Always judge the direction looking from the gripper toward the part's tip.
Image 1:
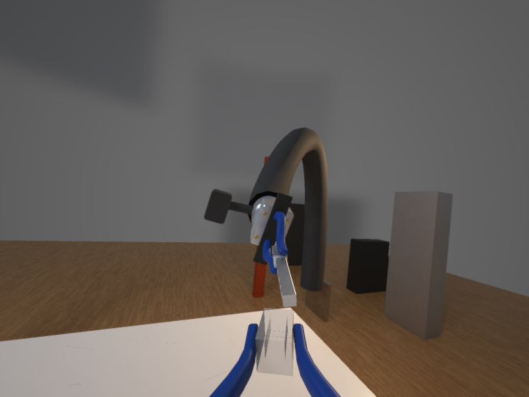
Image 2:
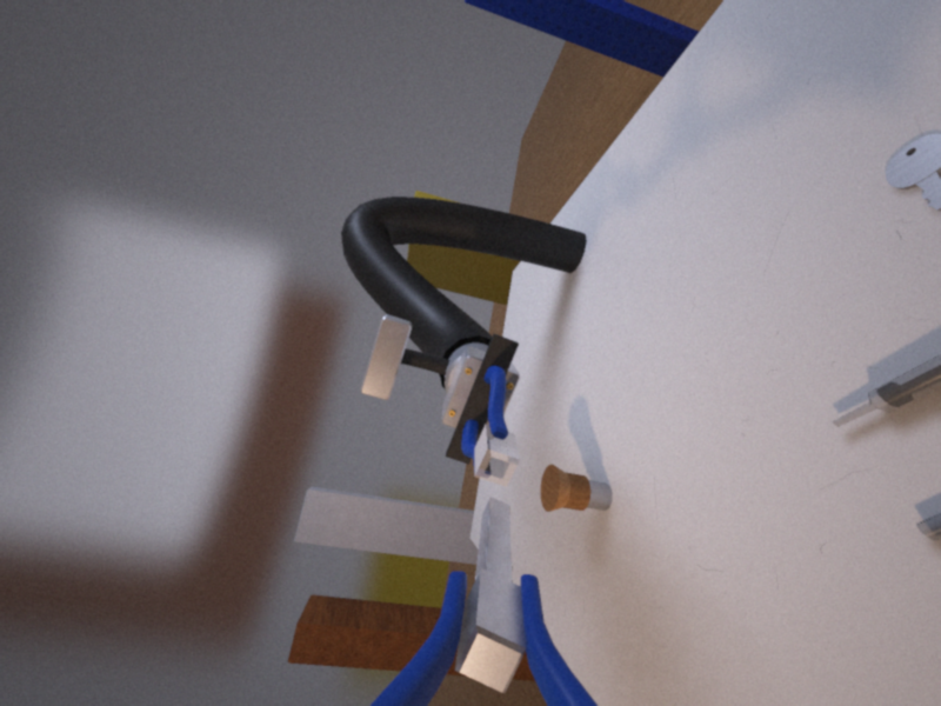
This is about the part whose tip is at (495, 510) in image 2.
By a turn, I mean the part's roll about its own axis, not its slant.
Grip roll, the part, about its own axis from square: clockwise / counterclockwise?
Clockwise
